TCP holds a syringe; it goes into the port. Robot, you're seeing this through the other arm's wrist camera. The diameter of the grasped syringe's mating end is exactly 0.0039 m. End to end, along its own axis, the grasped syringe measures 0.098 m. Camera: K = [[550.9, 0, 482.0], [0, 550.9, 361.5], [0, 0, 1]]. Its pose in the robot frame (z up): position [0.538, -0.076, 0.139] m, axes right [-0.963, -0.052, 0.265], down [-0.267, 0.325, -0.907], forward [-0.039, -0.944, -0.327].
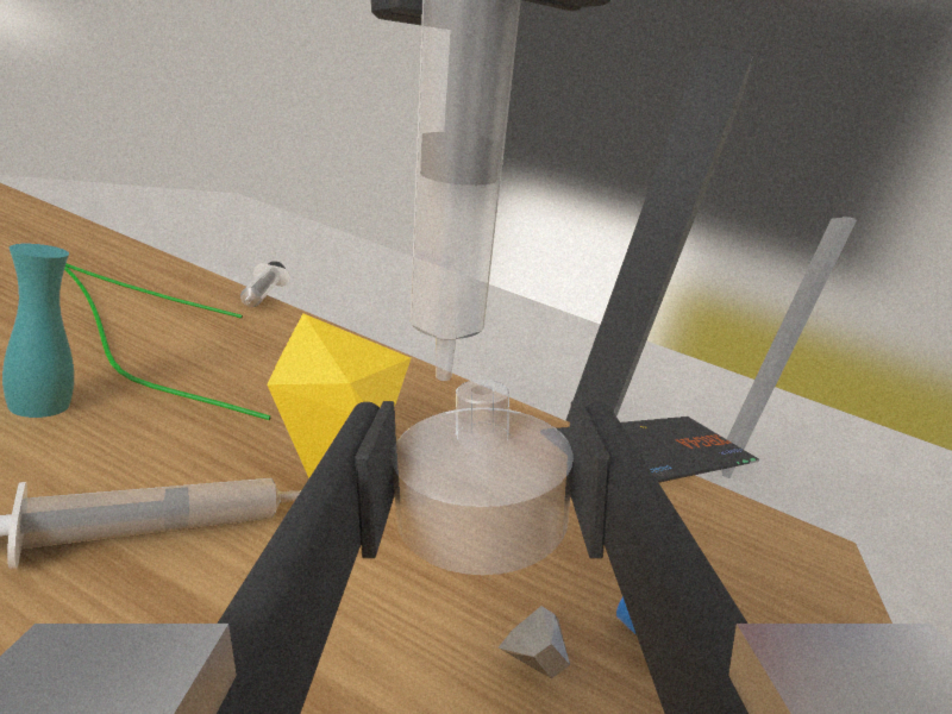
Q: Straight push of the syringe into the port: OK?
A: Not yet. Tilt the syringe's back end 5° to the left and 6° further from the camera, pivoting on its tip. Shift the syringe 7.7 mm to the right and 5.6 mm nearer to the camera. Then push it straight in.

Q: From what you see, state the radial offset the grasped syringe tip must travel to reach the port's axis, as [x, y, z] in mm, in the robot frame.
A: [-8.0, 4.9, 1.8]

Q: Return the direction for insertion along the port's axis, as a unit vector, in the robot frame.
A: [-0.26, -0.07, -0.96]

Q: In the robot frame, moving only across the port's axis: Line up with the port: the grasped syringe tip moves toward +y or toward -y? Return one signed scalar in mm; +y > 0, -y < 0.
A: 4.9
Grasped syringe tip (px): (443, 376)
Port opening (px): (482, 389)
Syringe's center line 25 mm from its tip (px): (452, 258)
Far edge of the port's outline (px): (482, 385)
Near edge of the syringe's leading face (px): (443, 380)
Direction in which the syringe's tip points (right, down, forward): [-0.10, 0.87, 0.48]
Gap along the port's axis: 0.4 mm
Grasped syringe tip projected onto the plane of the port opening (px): (443, 378)
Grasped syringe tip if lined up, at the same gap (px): (482, 388)
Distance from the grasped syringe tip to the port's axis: 9.5 mm
